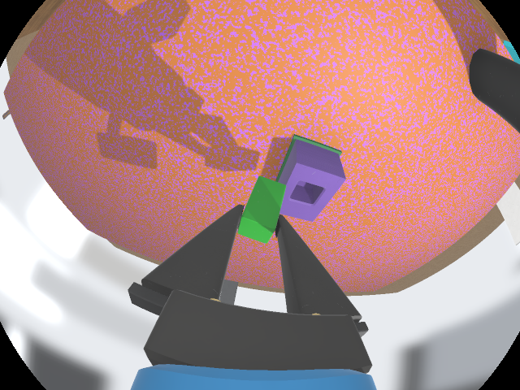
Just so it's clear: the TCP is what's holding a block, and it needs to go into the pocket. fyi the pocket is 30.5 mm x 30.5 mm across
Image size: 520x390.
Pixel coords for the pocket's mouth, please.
(306, 194)

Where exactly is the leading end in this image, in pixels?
(269, 189)

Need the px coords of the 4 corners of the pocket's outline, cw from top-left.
(298, 181), (324, 189), (313, 205), (289, 199)

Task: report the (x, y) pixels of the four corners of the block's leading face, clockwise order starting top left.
(259, 175), (286, 185), (278, 202), (254, 193)

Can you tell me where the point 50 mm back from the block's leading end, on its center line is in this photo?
(255, 229)

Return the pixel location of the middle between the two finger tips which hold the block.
(259, 214)

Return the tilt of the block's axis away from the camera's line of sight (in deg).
45.6 degrees

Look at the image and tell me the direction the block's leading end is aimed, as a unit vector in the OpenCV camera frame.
[0.26, -0.70, 0.67]

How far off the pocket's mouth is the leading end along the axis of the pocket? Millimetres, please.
9.0 mm

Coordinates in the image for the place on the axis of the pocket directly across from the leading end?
(306, 200)

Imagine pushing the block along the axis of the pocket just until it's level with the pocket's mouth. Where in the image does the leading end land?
(270, 183)

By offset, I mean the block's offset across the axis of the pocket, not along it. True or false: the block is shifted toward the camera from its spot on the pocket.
True

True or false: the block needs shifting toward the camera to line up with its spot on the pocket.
False

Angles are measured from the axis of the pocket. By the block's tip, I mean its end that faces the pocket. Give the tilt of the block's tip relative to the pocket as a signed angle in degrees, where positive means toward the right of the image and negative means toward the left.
+6.8°

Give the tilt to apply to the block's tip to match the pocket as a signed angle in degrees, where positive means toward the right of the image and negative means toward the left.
-6.8°

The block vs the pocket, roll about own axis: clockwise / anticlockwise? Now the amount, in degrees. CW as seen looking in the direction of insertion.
Anticlockwise, 0.5 degrees

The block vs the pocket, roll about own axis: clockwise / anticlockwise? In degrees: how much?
Anticlockwise, 0.5 degrees

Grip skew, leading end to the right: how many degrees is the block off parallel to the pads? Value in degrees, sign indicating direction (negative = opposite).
+7.2
